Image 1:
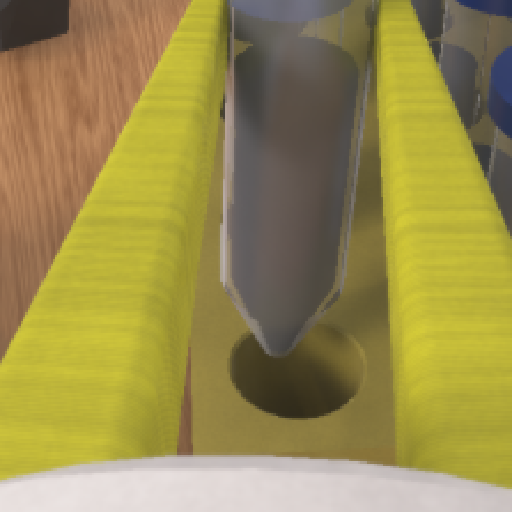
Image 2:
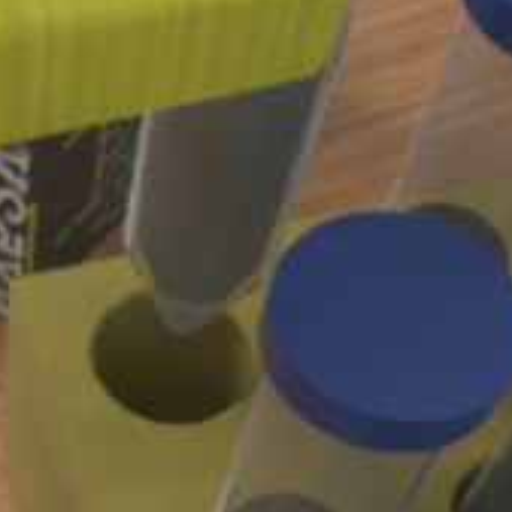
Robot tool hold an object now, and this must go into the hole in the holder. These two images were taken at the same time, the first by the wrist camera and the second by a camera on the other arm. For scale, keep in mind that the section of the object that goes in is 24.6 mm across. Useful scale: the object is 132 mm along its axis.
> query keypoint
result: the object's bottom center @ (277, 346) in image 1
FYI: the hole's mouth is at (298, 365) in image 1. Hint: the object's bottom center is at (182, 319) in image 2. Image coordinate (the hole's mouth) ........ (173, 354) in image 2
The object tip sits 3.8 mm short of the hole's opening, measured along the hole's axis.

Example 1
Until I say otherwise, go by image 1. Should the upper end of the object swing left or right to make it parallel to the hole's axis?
left

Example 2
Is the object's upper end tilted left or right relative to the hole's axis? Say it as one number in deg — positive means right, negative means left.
2

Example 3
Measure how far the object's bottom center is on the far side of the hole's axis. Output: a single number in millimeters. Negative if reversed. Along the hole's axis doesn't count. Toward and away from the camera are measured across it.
2.1

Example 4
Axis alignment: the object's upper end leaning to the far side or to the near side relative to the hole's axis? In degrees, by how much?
near side, 1°

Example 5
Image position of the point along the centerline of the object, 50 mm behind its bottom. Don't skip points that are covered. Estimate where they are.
(290, 169)

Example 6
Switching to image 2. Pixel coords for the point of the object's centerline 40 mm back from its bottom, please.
(220, 163)

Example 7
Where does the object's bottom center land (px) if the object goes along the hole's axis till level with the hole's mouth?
(179, 332)

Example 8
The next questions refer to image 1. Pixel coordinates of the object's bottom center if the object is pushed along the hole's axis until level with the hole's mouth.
(277, 357)
